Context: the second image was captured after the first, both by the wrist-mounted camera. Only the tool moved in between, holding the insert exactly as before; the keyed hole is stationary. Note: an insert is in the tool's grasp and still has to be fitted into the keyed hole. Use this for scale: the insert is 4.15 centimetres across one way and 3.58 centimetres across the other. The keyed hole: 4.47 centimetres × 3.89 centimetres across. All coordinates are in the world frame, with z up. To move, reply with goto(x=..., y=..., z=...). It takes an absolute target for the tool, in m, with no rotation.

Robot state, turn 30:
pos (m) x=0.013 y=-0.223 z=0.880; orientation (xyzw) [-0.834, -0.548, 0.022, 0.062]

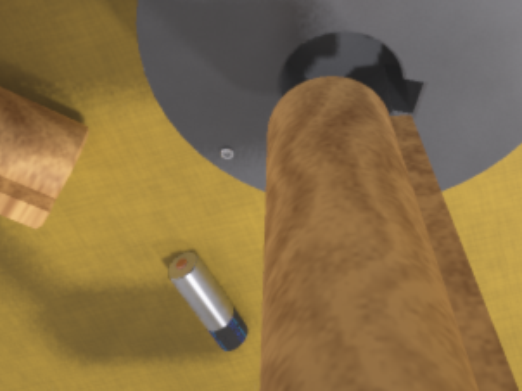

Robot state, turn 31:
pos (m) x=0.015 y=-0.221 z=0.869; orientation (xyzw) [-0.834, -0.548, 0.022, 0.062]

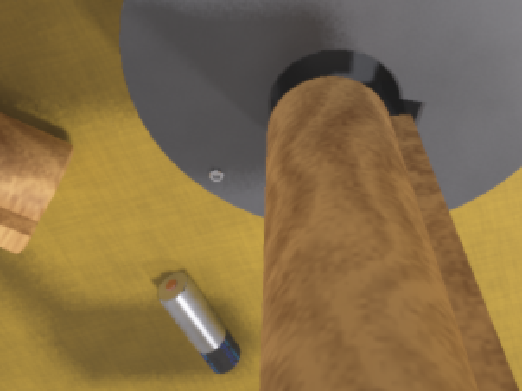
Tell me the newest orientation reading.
[-0.834, -0.548, 0.022, 0.062]

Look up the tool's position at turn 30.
x=0.013 y=-0.223 z=0.880
